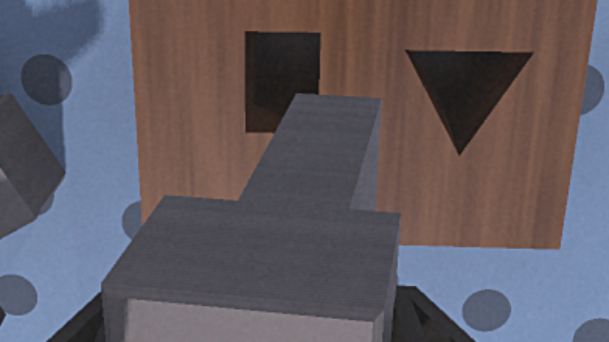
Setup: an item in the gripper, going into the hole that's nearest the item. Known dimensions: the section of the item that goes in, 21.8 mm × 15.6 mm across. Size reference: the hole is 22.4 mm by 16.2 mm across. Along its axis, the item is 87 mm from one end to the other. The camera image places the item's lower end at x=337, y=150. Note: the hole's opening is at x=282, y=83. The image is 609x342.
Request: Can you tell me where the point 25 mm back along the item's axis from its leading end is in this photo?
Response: x=318, y=202
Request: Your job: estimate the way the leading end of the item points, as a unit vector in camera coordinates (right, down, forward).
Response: [0.19, -0.46, 0.87]
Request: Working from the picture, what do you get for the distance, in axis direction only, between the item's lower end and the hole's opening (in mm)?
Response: 33.0
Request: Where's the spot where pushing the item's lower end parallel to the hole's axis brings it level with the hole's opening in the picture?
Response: x=337, y=99
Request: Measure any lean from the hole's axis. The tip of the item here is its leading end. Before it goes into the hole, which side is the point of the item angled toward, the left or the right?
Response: It's angled toward the right.
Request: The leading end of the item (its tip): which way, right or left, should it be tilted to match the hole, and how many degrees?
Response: Left, 7°
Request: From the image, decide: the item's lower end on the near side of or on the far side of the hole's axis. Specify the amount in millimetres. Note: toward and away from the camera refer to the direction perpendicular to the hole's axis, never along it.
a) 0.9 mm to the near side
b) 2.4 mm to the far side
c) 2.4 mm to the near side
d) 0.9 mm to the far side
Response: b
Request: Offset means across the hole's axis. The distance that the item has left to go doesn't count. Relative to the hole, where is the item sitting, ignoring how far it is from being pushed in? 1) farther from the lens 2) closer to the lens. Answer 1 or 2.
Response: 1
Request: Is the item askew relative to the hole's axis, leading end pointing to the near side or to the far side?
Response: near side
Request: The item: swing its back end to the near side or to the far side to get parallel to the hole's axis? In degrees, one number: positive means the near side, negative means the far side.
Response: 2
